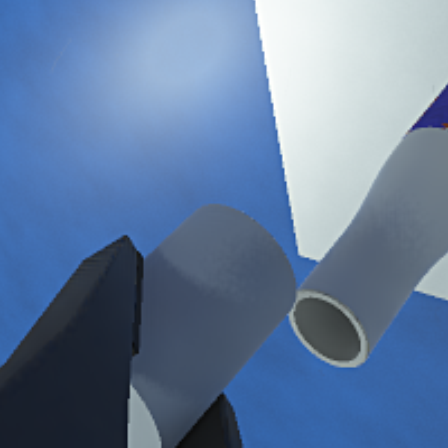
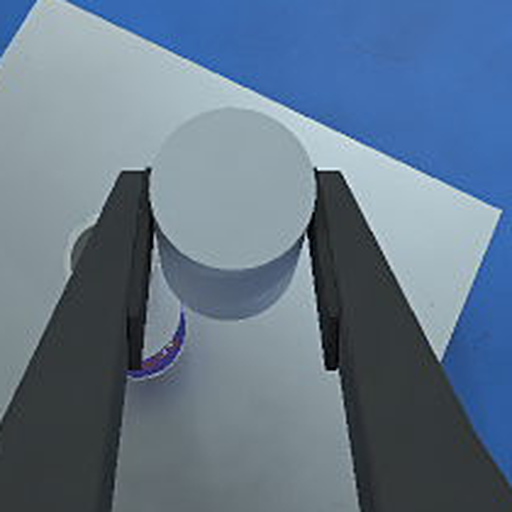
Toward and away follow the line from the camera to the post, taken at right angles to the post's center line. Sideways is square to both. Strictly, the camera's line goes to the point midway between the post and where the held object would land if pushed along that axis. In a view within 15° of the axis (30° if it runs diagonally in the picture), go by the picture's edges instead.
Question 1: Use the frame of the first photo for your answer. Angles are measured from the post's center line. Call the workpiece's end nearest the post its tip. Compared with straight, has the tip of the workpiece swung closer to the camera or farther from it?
closer
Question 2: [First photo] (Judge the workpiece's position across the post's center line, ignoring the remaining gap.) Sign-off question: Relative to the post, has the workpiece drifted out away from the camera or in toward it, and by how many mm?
In toward the camera, 8.1 mm
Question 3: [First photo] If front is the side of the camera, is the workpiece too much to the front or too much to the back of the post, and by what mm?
Too much to the front, 8.1 mm.
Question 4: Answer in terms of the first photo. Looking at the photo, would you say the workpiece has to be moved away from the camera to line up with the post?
Yes
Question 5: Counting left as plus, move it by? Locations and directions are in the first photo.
-16.1 mm
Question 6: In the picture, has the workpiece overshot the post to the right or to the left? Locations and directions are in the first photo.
It has overshot to the left.
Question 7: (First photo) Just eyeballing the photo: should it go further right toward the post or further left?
It should go further right.
